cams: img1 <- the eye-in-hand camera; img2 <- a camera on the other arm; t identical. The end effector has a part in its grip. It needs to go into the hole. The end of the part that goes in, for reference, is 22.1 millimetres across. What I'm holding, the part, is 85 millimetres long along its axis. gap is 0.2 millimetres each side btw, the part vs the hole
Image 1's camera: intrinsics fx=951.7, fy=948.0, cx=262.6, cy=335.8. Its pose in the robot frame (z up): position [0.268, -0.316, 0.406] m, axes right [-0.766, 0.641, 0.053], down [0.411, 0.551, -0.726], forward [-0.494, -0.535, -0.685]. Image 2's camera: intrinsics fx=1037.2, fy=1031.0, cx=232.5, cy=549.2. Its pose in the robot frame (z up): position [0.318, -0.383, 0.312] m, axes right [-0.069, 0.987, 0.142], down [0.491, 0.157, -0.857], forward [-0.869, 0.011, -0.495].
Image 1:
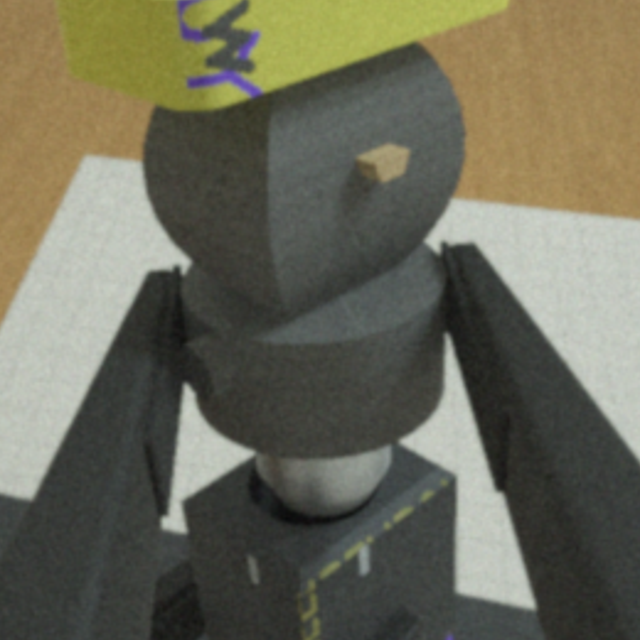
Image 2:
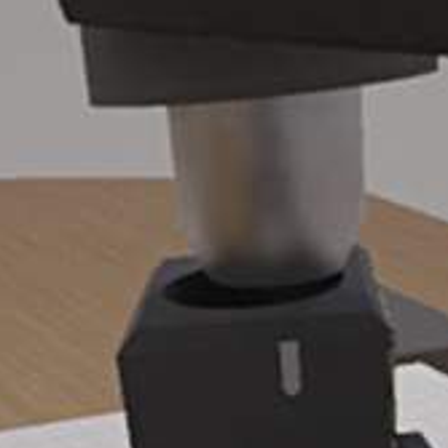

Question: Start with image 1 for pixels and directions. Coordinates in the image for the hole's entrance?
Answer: [313, 479]

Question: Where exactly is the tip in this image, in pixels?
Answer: [324, 482]

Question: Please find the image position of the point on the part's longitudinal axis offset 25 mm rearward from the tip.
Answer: [317, 358]

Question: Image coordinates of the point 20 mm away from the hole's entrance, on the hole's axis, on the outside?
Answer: [304, 385]

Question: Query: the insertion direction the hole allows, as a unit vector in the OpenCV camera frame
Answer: [0.10, 0.84, 0.54]

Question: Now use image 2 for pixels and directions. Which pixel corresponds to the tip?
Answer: [276, 270]

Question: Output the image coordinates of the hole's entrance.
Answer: [253, 282]

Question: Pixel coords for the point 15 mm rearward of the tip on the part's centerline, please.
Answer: [266, 139]

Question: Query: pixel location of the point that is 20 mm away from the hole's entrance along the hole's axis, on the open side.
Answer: [237, 108]

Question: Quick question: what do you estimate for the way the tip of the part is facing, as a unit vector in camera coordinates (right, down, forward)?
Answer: [0.10, 0.88, 0.46]

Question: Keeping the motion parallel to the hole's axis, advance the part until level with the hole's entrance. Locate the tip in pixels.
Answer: [277, 280]

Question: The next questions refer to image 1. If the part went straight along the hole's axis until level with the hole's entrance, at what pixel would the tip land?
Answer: [325, 488]

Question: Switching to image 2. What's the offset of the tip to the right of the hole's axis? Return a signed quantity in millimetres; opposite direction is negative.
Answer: +3.0

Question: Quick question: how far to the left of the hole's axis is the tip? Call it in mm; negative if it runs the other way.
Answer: -3.0
